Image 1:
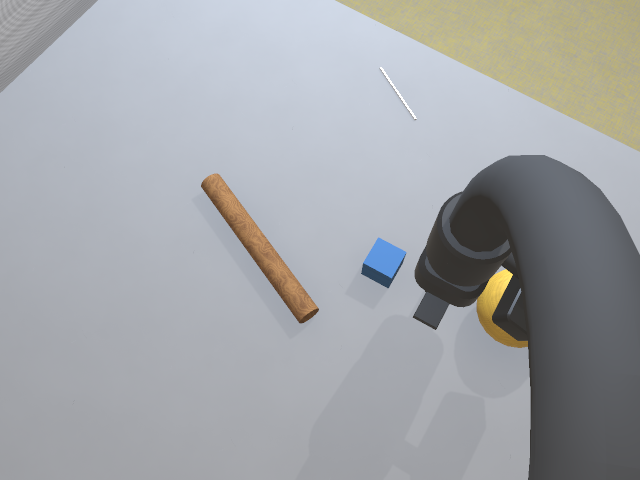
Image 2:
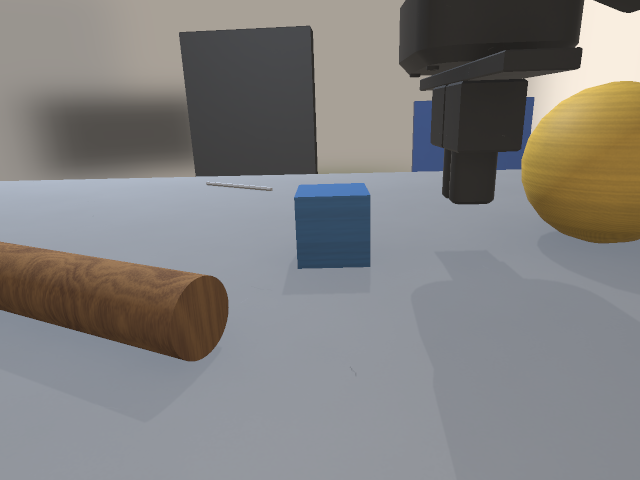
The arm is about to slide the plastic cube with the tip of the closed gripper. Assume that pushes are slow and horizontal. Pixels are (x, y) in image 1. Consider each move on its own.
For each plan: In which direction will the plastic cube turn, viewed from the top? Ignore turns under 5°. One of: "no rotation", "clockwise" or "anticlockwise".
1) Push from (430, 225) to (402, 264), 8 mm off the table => clockwise
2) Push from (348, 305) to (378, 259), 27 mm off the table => clockwise
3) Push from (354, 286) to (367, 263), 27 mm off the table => clockwise
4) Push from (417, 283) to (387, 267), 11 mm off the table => no rotation
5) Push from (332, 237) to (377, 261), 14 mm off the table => no rotation
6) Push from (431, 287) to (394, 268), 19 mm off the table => no rotation
